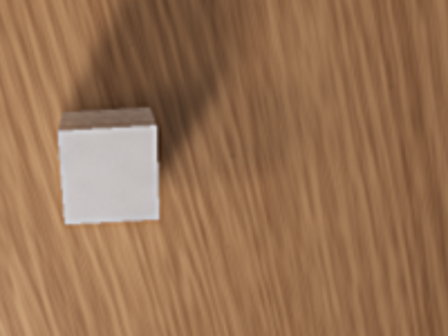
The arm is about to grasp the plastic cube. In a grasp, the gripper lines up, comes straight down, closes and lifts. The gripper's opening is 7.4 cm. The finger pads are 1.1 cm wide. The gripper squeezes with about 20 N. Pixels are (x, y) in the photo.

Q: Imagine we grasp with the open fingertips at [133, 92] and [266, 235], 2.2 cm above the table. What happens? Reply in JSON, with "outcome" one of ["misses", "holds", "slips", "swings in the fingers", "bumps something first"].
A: {"outcome": "slips"}
